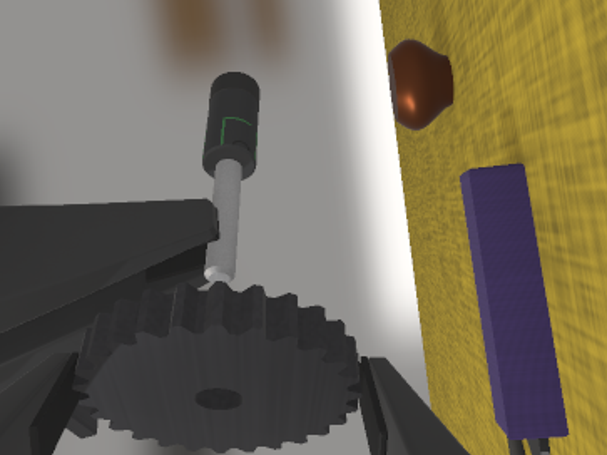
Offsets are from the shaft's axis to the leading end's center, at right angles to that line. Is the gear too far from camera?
No

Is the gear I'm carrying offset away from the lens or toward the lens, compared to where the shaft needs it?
It's offset toward the lens.

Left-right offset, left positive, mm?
-1.8 mm

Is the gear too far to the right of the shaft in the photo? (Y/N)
Y

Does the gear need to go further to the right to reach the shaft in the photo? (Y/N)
N
